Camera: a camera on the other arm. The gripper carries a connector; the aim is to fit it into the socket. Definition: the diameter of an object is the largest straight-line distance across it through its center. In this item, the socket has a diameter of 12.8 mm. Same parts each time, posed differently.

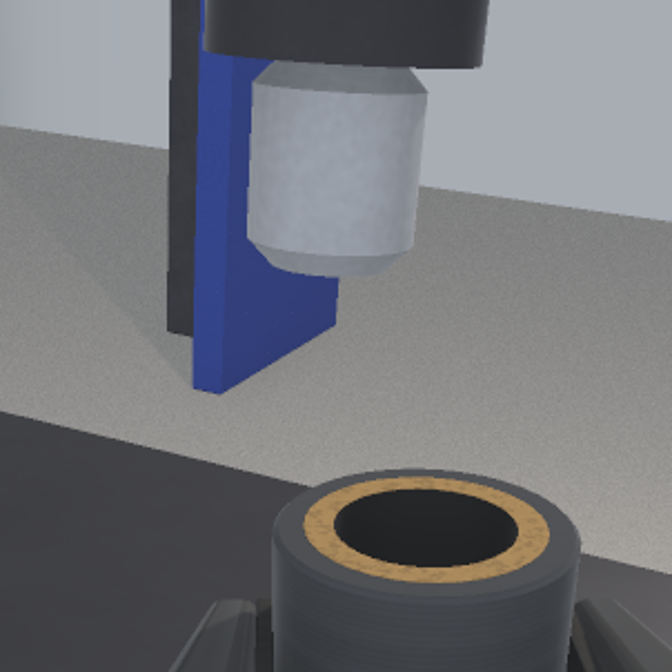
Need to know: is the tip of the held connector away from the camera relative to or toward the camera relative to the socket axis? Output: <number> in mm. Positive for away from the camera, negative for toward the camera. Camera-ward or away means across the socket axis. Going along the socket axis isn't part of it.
+12.8

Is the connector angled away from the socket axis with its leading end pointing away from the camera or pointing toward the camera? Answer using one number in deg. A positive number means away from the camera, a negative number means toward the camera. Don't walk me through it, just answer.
-3

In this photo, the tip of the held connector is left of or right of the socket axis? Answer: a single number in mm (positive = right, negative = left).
-7.5

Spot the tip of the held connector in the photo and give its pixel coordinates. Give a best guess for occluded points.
[328, 264]

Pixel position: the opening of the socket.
[425, 526]

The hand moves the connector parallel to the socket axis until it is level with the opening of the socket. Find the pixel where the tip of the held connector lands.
[325, 453]

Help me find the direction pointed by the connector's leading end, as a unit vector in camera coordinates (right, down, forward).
[-0.05, 0.90, 0.43]

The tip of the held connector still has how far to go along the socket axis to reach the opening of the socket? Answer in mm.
14.8 mm

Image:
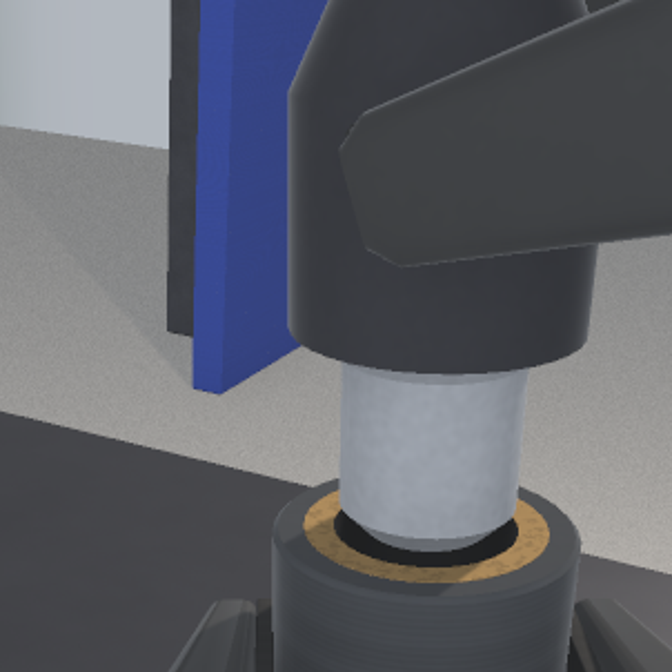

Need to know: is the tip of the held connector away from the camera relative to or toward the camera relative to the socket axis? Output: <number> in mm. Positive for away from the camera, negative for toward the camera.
-0.1

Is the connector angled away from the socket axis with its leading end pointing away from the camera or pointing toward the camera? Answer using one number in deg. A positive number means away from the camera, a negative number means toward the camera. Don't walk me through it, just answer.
0

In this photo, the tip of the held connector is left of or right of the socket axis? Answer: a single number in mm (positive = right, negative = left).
0.0

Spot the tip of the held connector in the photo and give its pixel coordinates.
[425, 524]

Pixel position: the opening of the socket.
[425, 526]

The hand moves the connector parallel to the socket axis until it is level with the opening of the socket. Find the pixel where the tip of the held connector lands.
[425, 526]

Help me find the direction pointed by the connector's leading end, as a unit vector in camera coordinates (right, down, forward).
[0.01, 0.88, 0.48]

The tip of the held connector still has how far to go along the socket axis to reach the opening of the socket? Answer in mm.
0.2 mm

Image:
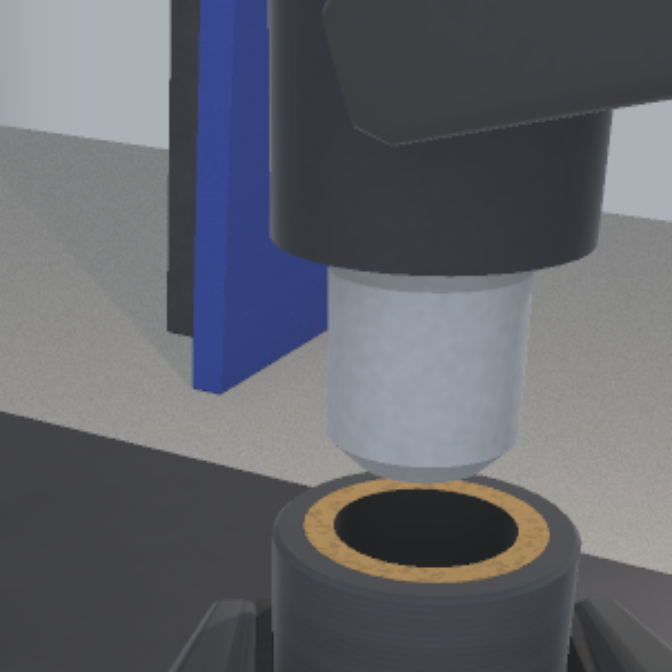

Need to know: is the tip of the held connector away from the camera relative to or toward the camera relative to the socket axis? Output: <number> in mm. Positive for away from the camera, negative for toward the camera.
-4.4

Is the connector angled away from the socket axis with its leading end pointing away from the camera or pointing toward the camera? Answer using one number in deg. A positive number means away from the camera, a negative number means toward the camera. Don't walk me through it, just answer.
0

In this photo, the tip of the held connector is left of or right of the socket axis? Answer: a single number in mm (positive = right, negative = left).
-0.6

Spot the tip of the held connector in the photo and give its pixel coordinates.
[420, 457]

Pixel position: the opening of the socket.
[425, 526]

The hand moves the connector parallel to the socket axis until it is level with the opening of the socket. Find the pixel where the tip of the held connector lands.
[415, 553]

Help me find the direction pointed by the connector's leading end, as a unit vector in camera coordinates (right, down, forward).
[0.01, 0.88, 0.48]

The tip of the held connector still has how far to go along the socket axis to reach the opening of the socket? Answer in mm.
6.9 mm
